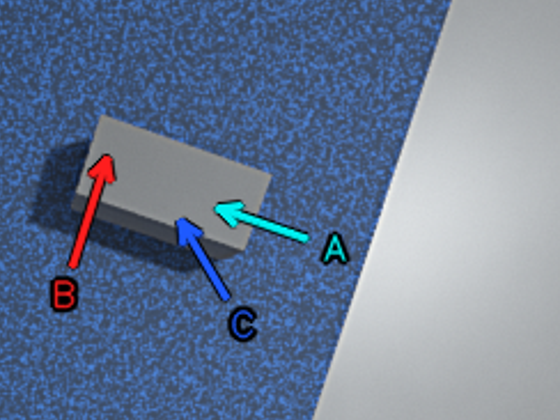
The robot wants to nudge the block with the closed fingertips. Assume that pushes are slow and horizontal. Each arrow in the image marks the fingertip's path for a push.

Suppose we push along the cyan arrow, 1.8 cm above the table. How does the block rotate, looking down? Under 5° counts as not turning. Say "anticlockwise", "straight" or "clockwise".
straight
